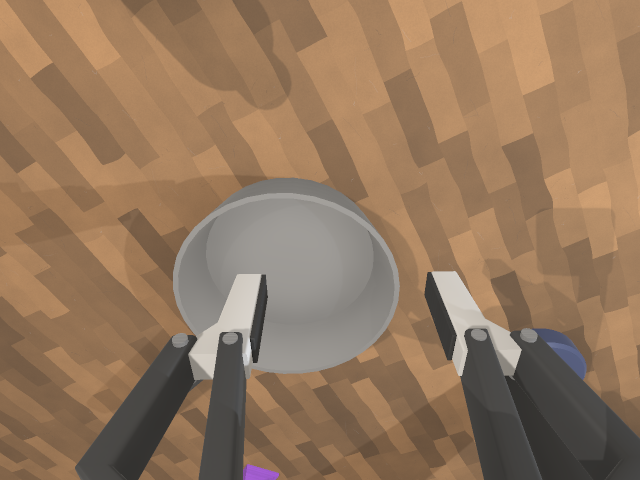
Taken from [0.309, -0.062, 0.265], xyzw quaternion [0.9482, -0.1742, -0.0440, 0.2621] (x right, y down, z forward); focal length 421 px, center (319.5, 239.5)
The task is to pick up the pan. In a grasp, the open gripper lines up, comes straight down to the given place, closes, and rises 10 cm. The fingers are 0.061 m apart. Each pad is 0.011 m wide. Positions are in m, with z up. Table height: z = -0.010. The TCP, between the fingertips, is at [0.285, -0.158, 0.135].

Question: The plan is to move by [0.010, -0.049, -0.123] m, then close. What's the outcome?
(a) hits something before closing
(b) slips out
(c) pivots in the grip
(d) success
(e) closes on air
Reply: c
